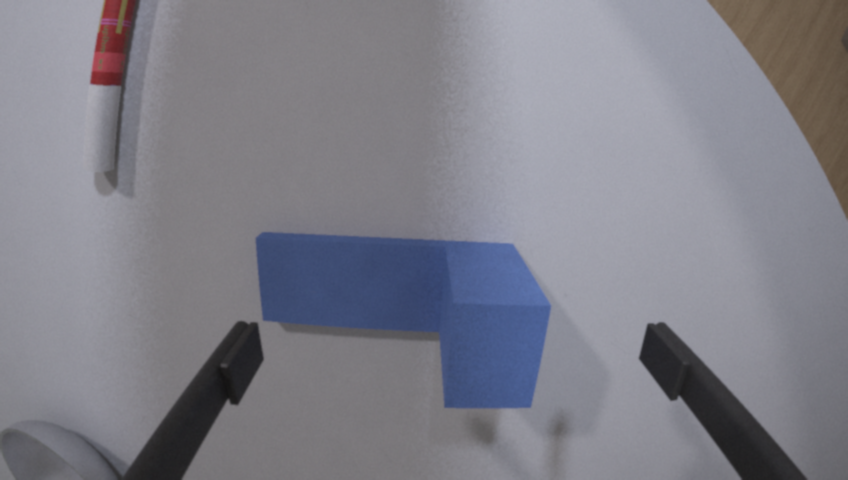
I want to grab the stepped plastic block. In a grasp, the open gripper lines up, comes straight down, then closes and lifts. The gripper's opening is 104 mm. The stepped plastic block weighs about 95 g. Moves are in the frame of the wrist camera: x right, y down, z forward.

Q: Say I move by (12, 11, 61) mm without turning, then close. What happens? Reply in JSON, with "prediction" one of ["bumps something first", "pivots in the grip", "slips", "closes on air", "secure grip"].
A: {"prediction": "secure grip"}
